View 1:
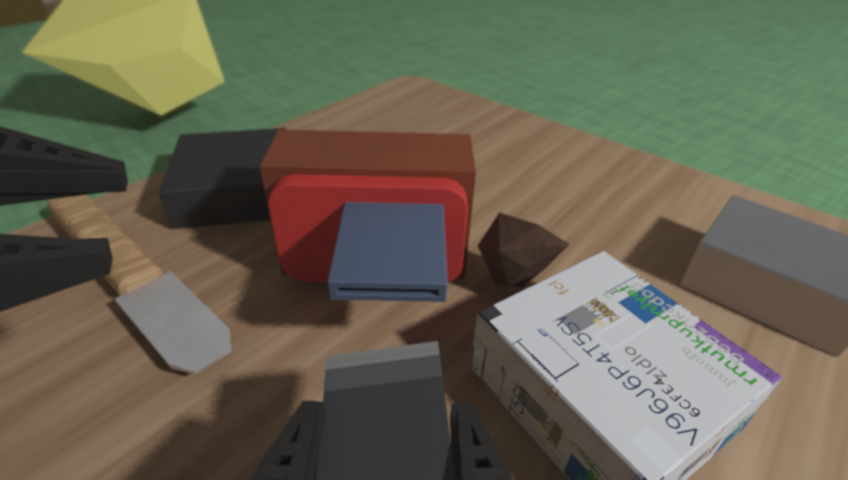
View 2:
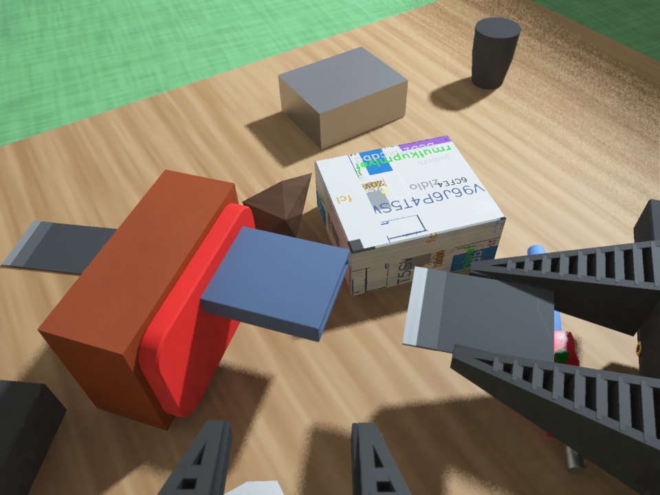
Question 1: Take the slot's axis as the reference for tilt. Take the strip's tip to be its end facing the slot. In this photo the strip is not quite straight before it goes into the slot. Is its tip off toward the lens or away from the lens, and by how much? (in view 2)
Toward the lens, 3°

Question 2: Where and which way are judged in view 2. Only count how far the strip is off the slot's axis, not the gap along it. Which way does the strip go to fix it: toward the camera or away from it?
Away from the camera, 3.1 mm.

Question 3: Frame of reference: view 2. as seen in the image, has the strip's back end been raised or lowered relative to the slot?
it's been raised.

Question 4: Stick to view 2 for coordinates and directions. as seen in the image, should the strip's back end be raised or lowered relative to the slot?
it should be lowered.

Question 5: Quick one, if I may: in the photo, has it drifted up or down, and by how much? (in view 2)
Up, 2.3 mm

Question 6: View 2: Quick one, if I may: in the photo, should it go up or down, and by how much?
Down, 2.3 mm

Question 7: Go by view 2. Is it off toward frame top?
Yes
